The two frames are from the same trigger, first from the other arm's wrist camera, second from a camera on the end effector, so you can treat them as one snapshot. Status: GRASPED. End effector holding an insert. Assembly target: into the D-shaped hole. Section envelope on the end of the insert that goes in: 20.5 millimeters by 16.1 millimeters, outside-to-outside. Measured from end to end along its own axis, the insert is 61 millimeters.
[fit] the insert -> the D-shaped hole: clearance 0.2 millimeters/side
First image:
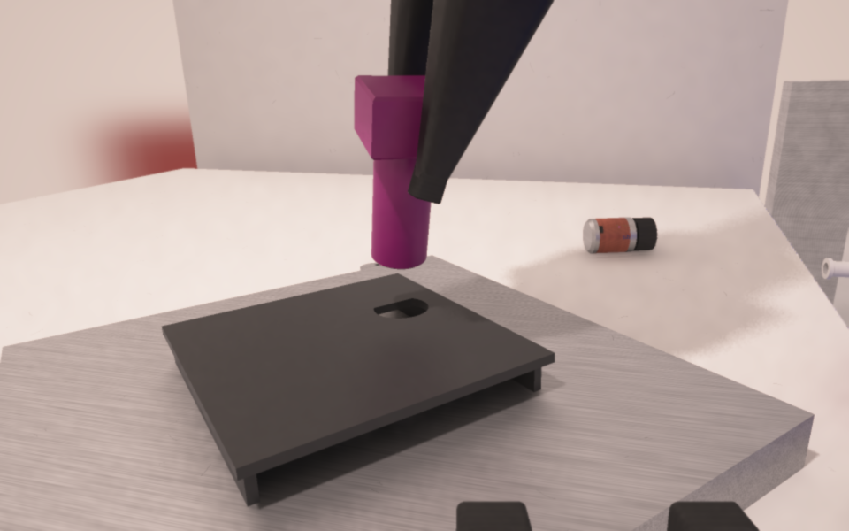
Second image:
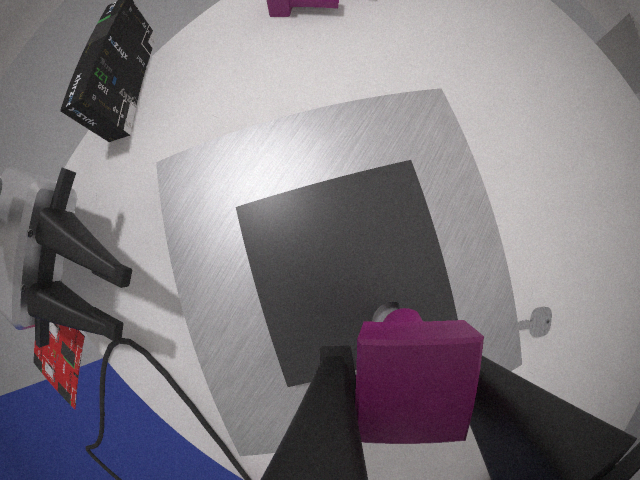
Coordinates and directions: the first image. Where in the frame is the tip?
(399, 255)

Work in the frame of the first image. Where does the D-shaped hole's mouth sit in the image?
(401, 307)

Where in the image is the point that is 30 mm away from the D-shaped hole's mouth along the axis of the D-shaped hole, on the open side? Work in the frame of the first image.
(397, 230)

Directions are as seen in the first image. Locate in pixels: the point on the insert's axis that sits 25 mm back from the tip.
(402, 192)

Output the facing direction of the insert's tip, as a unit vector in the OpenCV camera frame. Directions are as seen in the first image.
[-0.07, 0.86, 0.51]

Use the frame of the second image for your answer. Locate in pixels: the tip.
(403, 330)

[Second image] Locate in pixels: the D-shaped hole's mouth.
(391, 321)

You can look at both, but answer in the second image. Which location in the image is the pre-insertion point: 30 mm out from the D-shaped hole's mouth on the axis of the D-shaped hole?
(410, 335)

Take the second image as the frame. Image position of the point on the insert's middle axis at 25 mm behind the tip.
(407, 349)

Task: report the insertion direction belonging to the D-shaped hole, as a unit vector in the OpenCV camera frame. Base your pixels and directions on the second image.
[0.00, 0.10, 1.00]

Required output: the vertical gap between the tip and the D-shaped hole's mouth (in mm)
20.5

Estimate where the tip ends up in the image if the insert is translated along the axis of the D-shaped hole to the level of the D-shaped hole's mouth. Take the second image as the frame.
(391, 321)

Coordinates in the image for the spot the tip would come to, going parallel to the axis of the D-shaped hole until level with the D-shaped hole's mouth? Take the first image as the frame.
(401, 307)

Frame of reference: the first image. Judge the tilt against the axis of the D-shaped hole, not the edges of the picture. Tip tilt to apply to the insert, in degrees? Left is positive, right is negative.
-5°

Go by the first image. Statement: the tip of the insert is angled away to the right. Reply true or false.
false

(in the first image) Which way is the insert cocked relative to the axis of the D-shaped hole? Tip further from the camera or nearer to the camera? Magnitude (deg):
13° further

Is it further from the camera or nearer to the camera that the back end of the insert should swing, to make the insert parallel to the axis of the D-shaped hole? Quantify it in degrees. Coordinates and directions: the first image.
13° further

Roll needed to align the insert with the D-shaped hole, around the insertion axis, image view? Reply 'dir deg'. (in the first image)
ccw 16
